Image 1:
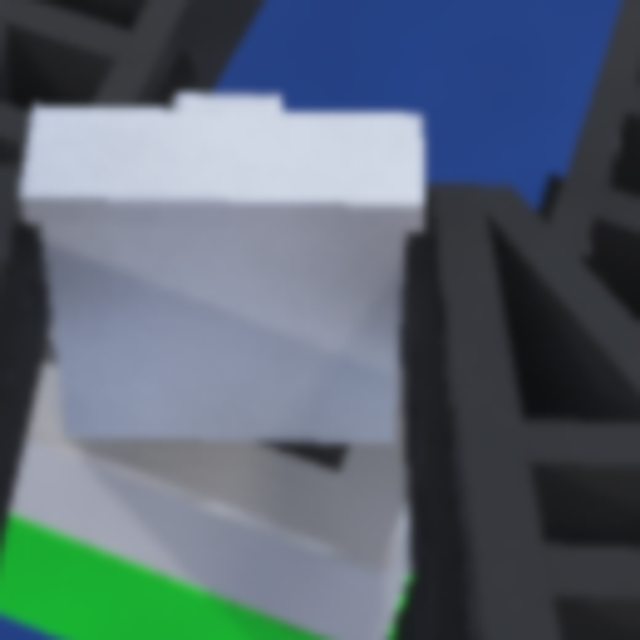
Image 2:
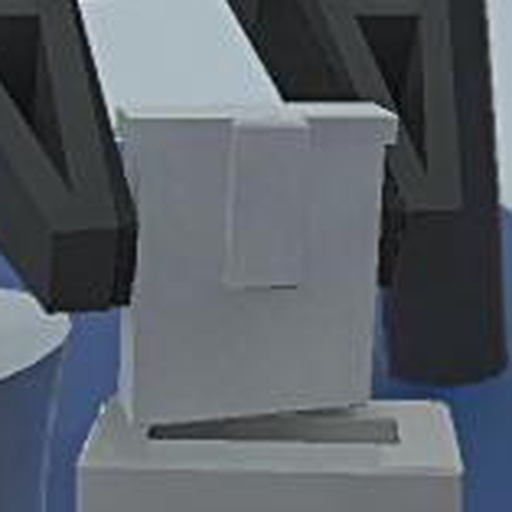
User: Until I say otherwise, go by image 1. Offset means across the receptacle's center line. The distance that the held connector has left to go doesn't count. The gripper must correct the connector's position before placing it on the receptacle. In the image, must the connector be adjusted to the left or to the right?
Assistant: To the left
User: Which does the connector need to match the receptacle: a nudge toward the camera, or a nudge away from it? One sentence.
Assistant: It needs a nudge away from the camera.
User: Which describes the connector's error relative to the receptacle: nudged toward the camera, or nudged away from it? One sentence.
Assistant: It's nudged toward the camera.
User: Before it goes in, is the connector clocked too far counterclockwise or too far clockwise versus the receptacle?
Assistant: counterclockwise
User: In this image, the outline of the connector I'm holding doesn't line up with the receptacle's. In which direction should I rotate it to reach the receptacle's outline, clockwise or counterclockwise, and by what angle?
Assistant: Clockwise, 20°.
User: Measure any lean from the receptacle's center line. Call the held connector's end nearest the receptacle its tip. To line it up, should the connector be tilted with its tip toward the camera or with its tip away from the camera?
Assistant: Tilt it 2° with its tip away from the camera.
